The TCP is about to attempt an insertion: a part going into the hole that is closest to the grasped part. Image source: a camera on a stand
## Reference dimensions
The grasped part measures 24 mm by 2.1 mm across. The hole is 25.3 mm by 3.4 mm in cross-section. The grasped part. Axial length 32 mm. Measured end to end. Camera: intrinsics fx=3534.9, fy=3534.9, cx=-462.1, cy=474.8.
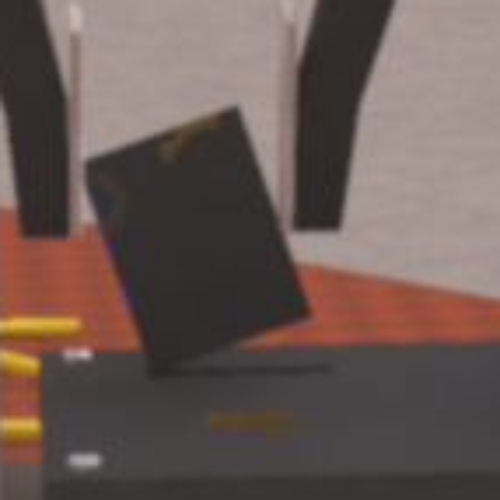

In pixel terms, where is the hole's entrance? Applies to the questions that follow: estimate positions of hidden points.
(239, 370)
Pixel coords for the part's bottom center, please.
(231, 344)
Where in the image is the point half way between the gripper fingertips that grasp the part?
(178, 222)
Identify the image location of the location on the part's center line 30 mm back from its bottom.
(161, 146)
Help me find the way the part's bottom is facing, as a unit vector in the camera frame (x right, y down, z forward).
[0.35, 0.93, 0.12]
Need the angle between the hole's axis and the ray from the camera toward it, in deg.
74.2°
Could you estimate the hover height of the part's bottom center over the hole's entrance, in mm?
4 mm
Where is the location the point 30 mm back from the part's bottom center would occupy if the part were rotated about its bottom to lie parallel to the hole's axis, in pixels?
(231, 137)
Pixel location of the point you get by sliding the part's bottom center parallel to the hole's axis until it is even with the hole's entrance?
(231, 371)
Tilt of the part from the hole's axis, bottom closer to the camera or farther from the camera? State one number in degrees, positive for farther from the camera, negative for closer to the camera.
-6.2
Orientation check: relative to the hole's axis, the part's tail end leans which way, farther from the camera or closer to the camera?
farther
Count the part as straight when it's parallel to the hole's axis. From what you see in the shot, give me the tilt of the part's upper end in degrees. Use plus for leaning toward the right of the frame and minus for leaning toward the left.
-18.8°
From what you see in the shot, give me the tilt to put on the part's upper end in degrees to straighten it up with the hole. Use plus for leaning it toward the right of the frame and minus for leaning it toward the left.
18.8°
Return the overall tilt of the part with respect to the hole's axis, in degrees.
19.8°
